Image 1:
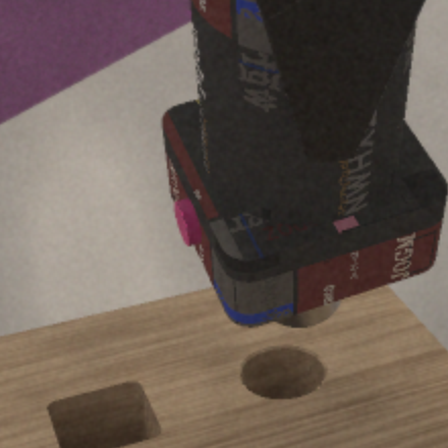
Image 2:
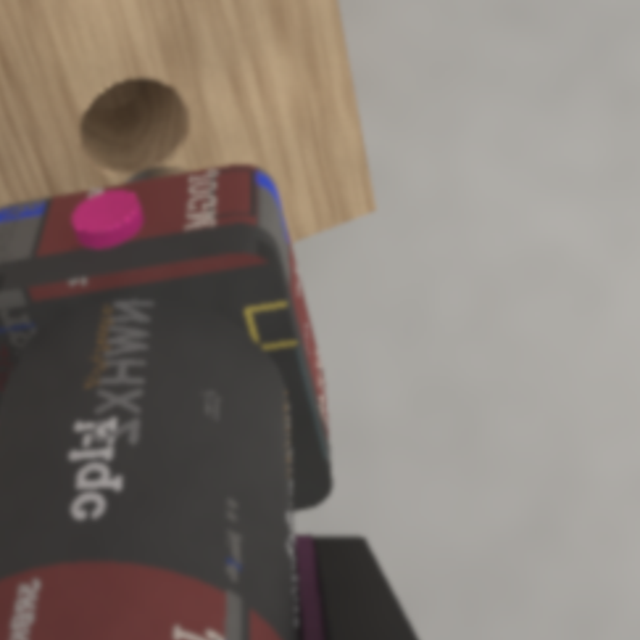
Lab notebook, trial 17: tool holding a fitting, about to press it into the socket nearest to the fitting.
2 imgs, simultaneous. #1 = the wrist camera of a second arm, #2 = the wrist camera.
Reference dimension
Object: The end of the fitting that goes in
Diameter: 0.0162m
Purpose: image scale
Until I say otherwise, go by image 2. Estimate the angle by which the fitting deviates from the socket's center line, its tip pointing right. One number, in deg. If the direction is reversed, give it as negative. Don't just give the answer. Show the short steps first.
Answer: Tip at (168, 212)
50 mm back along its center line: (135, 510)
If it were straight, that would be at (298, 500)
The difference has a component of 152.5 px left
At about 10.1 px/mm, that's 152.5 / 10.1 = 15.1 mm
Its tail end leans asin(15.1 / 50) = 18° that way, so its tip points right
Final answer: 18
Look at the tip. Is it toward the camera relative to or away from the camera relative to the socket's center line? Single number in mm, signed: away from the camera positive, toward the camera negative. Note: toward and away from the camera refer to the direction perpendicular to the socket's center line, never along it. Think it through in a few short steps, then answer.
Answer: Image 2: tip at (168, 212), socket at (134, 128)
Image 1: tip at (298, 294), socket at (282, 371)
Let g be the gap along the axis, d the offset away from image 2's camera, and s the offset to the right in image 2
s ≈ -0.5 mm
In image 2 it looks 12.6 mm out along the axis: 0.56 g + 0.83 d = 12.6
In image 1 it looks 14.2 mm out along the axis: 0.8 g + 0.26 d + 0.54 s = 14.2
Solving: g = 16.8 mm, d = 3.8 mm
Final answer: 3.8
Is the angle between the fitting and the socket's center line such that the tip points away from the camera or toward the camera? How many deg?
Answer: away, 7 deg
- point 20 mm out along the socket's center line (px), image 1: (279, 284)
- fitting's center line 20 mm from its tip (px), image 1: (300, 222)
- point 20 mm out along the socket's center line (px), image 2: (169, 204)
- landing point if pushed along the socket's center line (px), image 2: (139, 148)
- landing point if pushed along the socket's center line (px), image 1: (300, 367)
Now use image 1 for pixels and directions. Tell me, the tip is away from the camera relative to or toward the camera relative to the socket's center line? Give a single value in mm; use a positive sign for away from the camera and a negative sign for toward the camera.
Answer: 1.2
